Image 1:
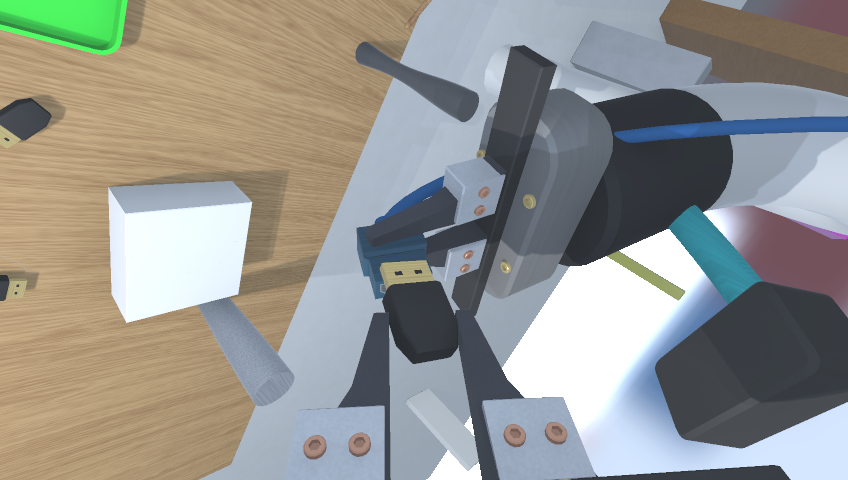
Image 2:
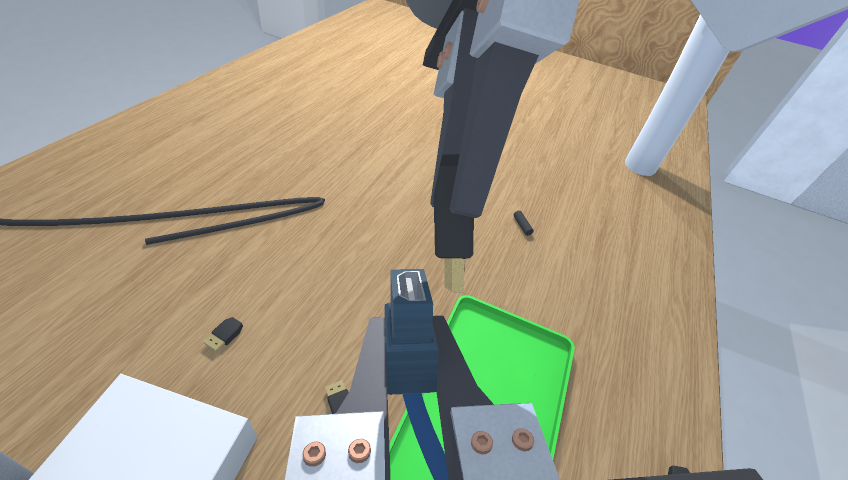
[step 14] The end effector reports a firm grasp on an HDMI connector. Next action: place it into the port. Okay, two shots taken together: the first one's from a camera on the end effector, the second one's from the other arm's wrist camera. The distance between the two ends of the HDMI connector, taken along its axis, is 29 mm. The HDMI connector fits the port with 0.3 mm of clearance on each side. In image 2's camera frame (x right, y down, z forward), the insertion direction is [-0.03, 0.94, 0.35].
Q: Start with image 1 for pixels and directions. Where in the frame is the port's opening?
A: [403, 285]
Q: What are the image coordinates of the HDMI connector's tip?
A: [402, 265]
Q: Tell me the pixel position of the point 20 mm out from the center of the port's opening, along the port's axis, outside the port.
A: [421, 340]
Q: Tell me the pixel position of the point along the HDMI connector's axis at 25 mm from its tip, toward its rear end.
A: [429, 341]
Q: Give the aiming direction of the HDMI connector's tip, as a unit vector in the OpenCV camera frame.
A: [-0.32, -0.74, 0.59]
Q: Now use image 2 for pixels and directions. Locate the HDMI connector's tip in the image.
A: [454, 278]
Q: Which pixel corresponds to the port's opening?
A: [410, 285]
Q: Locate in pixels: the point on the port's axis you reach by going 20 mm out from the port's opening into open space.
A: [412, 204]
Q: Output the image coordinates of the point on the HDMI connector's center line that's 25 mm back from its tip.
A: [454, 178]
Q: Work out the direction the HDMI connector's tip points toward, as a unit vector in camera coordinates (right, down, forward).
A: [0.03, 0.92, 0.39]
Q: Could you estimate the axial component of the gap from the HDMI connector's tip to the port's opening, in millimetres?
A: 0.9 mm
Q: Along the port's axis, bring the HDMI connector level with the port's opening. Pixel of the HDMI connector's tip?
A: [454, 281]
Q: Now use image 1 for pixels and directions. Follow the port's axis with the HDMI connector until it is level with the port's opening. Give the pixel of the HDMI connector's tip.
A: [401, 263]
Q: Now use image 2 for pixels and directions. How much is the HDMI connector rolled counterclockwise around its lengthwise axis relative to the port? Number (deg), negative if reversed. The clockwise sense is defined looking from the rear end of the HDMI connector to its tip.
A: -12
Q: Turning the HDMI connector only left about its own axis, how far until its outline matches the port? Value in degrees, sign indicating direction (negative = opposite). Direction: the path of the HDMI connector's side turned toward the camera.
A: -12
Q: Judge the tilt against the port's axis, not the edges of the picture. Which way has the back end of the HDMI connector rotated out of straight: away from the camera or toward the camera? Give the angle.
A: Toward the camera, 3°
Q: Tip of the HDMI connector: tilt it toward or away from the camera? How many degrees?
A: Toward, 3°
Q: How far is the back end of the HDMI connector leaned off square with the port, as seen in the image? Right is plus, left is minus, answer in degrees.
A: -4°
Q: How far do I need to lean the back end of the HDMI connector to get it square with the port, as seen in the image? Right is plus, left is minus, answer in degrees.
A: 4°
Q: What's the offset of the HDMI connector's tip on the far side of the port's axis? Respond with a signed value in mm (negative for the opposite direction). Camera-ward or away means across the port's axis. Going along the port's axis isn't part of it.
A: 3.1
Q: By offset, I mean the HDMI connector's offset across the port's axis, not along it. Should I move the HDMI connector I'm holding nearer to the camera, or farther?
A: I should move it nearer.
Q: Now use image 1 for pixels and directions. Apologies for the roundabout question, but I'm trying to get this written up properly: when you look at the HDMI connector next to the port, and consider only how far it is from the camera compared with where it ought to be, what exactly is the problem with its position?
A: It's too close to the camera
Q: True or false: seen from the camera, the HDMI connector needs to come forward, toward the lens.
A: False
